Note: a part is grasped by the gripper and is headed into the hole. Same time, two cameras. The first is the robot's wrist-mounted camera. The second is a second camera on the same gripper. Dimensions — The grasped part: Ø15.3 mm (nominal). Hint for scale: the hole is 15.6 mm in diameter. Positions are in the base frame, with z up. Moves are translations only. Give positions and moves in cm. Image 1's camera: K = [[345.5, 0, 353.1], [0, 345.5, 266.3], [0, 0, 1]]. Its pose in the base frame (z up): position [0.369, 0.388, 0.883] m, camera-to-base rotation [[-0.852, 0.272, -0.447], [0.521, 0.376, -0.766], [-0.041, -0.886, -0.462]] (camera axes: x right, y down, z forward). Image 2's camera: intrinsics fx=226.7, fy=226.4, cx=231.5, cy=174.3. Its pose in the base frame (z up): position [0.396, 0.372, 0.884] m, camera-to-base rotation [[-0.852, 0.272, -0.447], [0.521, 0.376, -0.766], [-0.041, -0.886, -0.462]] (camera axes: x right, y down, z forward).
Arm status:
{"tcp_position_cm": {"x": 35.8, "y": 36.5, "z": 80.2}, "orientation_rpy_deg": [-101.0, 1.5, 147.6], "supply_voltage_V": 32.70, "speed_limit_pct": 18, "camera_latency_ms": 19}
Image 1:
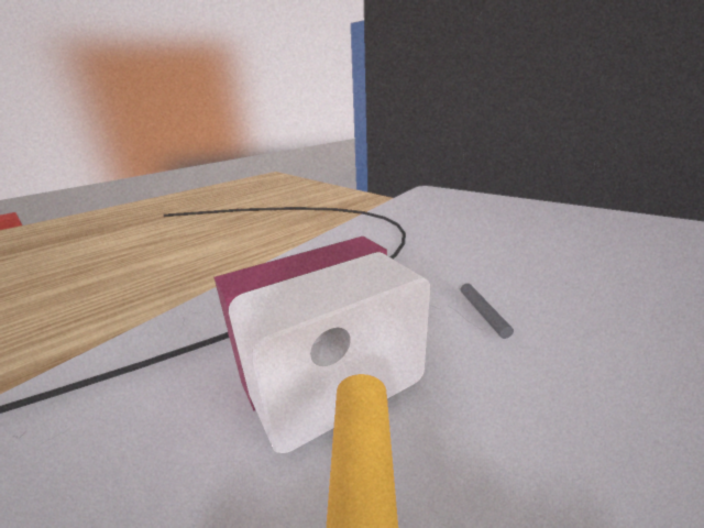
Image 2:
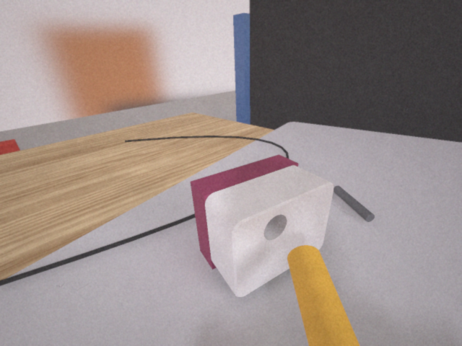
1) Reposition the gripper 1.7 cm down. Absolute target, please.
{"x": 35.8, "y": 36.5, "z": 78.5}
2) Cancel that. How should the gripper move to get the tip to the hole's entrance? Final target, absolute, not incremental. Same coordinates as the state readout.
{"x": 35.7, "y": 34.5, "z": 80.5}
